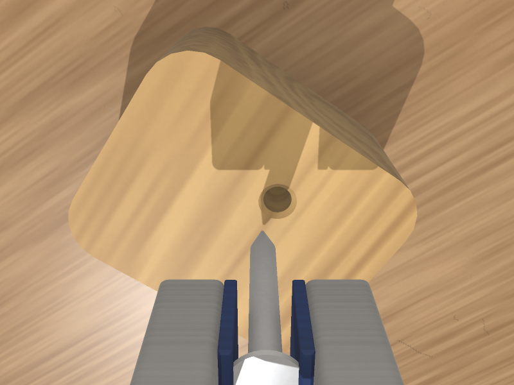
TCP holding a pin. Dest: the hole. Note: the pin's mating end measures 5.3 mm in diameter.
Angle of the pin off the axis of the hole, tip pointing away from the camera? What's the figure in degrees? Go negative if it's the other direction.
0
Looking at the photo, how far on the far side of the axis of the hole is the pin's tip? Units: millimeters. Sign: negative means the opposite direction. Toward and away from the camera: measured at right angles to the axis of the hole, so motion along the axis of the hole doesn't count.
6
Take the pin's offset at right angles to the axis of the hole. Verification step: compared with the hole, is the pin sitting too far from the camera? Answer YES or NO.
YES
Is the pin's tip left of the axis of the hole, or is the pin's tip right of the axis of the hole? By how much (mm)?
4 mm left
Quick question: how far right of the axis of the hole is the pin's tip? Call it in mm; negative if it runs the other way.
-4
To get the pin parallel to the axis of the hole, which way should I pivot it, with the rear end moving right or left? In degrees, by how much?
0 degrees
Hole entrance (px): (277, 201)
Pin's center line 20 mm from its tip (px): (263, 282)
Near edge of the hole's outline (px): (277, 188)
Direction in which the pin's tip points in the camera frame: [0.00, -0.40, 0.92]
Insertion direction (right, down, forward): [0.00, -0.40, 0.92]
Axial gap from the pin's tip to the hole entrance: 2 mm
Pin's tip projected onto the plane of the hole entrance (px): (262, 228)
